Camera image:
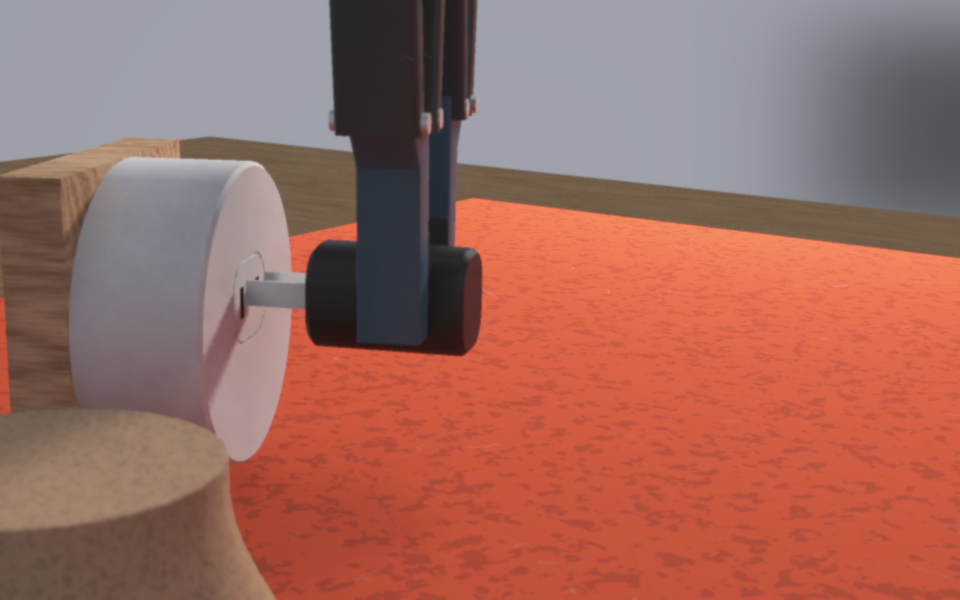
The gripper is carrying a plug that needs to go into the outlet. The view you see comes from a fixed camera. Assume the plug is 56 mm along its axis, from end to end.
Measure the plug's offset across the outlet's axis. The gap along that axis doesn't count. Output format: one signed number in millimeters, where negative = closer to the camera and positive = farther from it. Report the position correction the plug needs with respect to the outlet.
2
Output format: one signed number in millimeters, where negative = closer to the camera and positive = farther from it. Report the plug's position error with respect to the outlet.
-2
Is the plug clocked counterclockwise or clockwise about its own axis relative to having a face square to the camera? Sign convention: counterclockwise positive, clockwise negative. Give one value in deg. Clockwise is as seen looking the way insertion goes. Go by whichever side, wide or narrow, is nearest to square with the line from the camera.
11.6
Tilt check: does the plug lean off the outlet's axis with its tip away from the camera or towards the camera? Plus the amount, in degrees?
3.0° away
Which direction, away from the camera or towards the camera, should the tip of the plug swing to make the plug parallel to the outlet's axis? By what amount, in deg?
3.0° towards
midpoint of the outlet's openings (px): (249, 297)
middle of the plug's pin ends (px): (255, 287)
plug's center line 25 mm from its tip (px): (351, 293)
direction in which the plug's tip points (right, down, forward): [-0.98, -0.06, 0.19]
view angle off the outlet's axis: 73.0°
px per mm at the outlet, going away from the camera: 1.2
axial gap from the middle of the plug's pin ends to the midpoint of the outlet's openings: 2 mm
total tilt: 3.2°
